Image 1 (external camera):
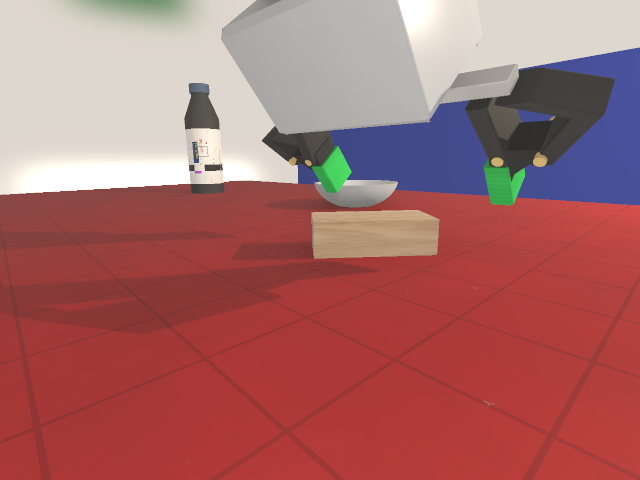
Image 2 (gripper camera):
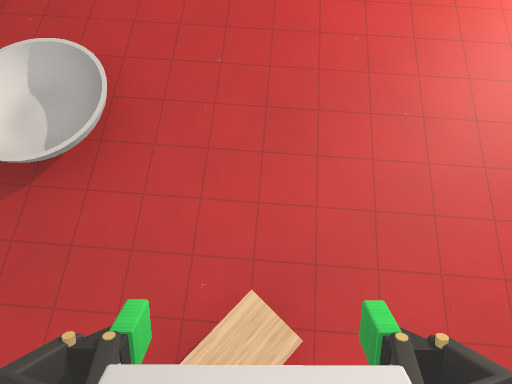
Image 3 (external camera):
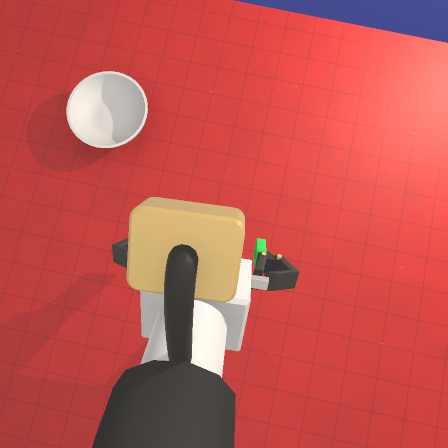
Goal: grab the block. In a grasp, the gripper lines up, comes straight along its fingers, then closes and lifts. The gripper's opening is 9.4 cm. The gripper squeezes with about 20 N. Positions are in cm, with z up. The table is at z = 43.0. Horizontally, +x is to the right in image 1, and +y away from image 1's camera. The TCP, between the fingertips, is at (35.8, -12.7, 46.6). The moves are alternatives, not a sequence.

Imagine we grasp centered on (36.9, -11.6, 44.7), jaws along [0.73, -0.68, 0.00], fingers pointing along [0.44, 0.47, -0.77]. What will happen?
It slips out of the fingers as they lift.

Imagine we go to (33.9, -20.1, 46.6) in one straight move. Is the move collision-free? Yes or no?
Yes

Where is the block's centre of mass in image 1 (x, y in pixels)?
(370, 232)

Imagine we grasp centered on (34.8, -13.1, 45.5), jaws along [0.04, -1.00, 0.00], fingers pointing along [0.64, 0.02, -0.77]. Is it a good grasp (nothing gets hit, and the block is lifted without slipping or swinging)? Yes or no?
No

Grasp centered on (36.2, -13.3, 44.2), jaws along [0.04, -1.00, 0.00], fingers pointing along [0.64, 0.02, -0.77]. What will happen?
It's held firmly, and lifts cleanly.

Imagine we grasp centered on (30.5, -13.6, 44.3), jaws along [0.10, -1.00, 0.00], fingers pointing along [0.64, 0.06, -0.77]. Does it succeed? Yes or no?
Yes

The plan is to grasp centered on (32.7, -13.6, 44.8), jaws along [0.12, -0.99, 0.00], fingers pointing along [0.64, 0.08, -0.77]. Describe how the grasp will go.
It's held firmly, and lifts cleanly.

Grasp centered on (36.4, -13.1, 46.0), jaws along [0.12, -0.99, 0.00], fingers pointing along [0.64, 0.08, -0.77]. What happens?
The fingers miss it, and close on air.

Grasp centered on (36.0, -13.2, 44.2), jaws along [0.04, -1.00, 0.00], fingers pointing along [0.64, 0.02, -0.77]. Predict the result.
It's held firmly, and lifts cleanly.

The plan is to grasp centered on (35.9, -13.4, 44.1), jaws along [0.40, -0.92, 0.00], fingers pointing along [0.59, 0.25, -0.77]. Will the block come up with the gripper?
Yes
